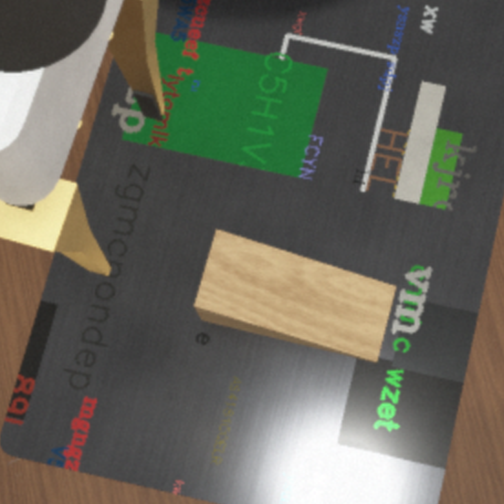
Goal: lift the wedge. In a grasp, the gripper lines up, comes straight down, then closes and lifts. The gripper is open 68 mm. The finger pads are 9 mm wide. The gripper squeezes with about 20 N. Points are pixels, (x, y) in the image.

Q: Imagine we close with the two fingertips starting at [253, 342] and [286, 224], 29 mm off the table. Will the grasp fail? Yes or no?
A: Yes
